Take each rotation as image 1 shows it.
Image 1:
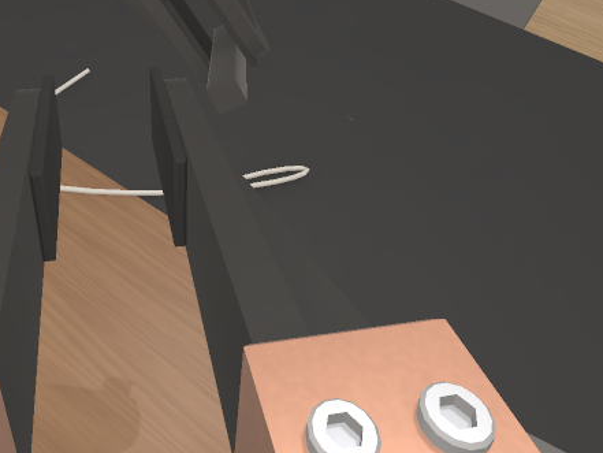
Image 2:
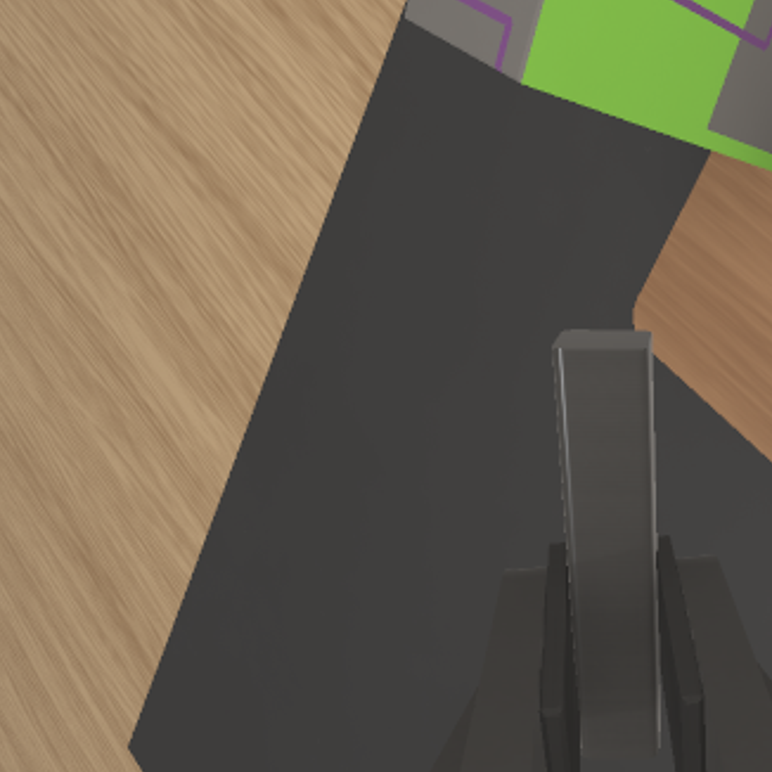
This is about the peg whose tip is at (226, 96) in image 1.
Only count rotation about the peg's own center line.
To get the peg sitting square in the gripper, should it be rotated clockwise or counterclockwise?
counterclockwise
